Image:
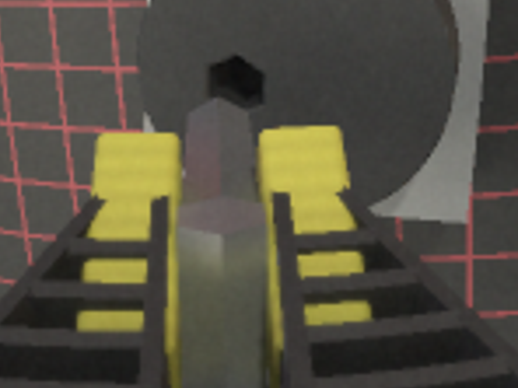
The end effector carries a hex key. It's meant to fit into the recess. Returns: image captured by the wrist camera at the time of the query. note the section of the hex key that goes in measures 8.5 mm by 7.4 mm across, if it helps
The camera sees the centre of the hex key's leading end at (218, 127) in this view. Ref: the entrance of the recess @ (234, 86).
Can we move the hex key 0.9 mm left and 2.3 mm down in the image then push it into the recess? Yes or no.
No. That move goes the wrong way. Swing the hex key's tail end 18° left and 3° down in the image, pivoting on its tip. Twist it 4° clockwise, as seen from its tail end. Shift the hex key 0.9 mm left and 2.3 mm up in the image. Then guide it straight in.
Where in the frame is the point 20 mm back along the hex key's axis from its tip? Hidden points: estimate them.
(220, 185)
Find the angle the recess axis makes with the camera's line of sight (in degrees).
25
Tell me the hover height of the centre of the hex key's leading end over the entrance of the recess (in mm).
9.6
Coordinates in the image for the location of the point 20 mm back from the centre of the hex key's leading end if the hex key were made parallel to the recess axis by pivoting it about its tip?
(159, 190)
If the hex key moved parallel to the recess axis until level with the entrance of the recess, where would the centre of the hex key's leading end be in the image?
(240, 103)
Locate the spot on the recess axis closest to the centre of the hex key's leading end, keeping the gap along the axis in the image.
(211, 110)
